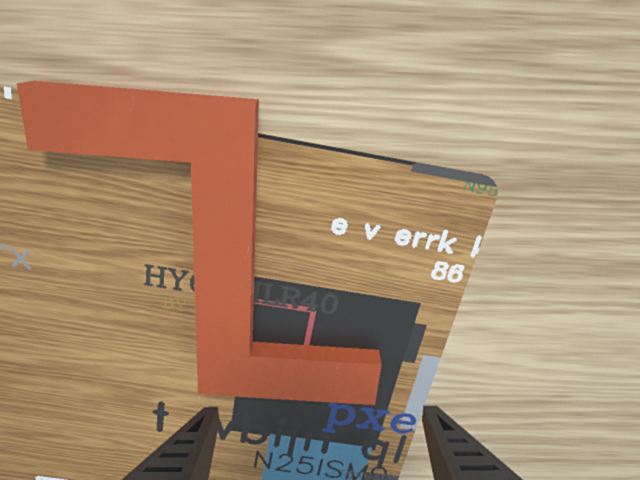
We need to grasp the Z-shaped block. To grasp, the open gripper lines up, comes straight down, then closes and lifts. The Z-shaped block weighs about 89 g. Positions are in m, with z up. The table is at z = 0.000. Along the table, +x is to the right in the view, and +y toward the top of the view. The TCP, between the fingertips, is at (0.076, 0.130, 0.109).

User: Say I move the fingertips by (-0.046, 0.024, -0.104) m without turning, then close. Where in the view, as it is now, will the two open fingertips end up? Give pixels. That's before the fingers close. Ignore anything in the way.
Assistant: (158, 209) and (281, 208)

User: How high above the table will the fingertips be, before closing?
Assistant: 0.005 m

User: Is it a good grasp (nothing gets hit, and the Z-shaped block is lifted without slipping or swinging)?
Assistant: Yes

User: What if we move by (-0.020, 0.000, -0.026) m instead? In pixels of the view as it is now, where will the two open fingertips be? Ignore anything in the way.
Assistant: (172, 356) and (345, 355)

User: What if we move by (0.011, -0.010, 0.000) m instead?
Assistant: (259, 440) and (456, 439)
